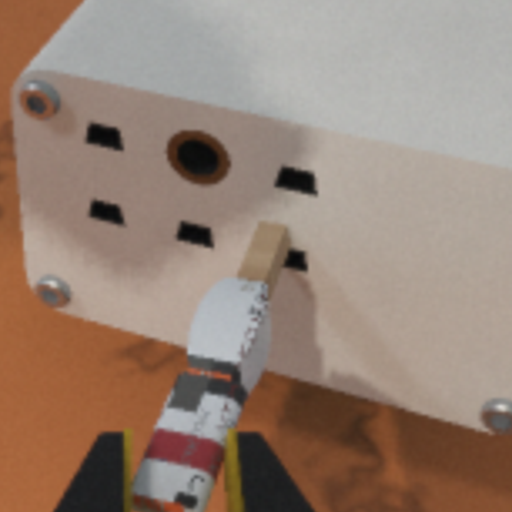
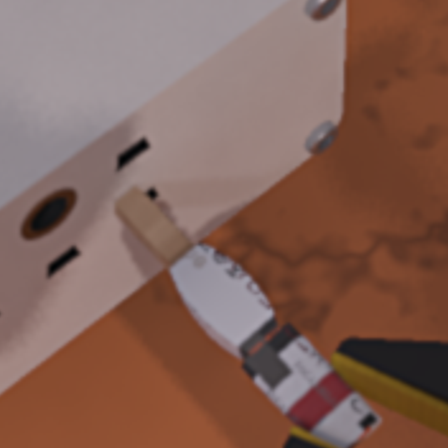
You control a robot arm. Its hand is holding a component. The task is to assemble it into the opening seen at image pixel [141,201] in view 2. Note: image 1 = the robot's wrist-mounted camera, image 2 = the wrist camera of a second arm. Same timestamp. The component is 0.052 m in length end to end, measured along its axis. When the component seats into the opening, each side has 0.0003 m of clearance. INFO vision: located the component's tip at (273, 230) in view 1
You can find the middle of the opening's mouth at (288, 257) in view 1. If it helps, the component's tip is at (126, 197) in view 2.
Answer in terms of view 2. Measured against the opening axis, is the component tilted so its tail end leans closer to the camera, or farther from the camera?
farther
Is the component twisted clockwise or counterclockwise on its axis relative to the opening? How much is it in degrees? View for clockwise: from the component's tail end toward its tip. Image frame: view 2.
Can't tell exactly from this view: somewhere between 8 deg clockwise and 20 deg counterclockwise. A closer look or another angle would help.
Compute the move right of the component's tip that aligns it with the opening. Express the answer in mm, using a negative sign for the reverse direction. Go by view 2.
1.3
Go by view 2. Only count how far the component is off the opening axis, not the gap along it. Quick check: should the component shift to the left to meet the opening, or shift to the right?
It should shift to the right.
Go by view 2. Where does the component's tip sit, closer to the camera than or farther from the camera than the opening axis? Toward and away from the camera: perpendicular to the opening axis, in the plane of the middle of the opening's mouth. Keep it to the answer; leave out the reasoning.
closer
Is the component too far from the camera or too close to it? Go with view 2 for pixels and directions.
Too close to the camera, by 5.5 mm.
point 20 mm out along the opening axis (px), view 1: (251, 345)
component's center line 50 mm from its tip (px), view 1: (168, 496)
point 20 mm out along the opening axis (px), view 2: (224, 290)
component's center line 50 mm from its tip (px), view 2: (347, 432)
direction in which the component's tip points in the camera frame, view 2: [-0.68, -0.69, 0.24]
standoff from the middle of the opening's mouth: 0.3 mm
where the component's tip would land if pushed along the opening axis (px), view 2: (125, 196)
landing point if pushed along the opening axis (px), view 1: (274, 229)
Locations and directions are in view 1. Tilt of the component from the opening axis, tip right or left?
left
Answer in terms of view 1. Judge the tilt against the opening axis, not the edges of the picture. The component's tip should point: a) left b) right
b
